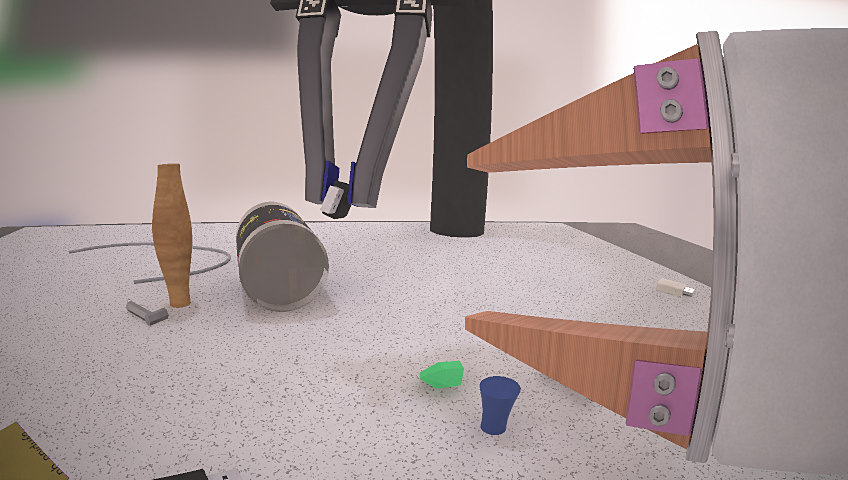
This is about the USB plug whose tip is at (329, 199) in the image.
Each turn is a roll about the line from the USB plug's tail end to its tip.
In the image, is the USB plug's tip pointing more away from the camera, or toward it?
Toward

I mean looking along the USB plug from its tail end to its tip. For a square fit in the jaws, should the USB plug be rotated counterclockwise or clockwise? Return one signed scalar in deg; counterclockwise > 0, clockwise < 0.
-20

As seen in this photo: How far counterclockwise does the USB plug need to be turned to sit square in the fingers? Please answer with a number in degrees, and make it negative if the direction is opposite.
+20

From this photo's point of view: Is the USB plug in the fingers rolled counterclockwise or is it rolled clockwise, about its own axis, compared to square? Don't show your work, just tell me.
Clockwise

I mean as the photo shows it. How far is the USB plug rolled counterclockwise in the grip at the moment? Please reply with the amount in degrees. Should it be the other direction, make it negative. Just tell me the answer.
-20
